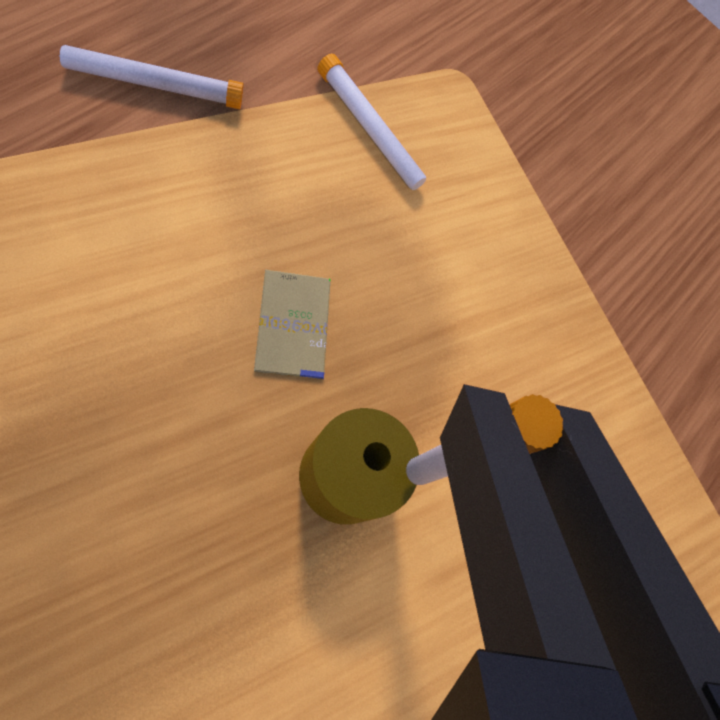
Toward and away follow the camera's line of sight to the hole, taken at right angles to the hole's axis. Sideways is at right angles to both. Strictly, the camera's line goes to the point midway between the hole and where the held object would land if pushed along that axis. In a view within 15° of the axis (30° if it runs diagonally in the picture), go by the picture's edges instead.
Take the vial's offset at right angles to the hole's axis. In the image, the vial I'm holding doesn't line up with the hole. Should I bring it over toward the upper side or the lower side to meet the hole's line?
upper
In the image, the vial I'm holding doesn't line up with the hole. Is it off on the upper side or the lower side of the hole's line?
lower
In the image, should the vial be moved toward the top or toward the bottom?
Top
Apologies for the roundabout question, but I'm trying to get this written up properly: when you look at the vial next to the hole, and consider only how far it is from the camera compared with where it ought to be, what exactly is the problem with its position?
It's too far from the camera
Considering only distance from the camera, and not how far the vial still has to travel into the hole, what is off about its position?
It is too far from the camera
